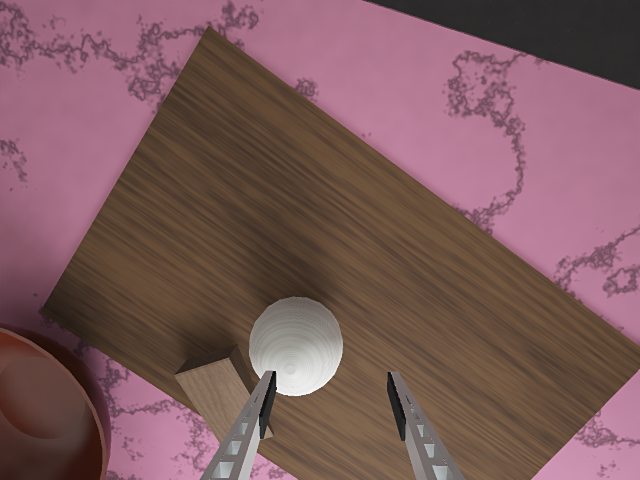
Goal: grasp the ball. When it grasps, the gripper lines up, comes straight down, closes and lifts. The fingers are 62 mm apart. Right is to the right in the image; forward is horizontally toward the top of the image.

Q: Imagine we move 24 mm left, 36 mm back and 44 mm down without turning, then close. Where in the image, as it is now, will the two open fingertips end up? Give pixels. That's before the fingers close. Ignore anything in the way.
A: (255, 388) and (341, 389)

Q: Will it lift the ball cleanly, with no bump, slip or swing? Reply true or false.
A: false
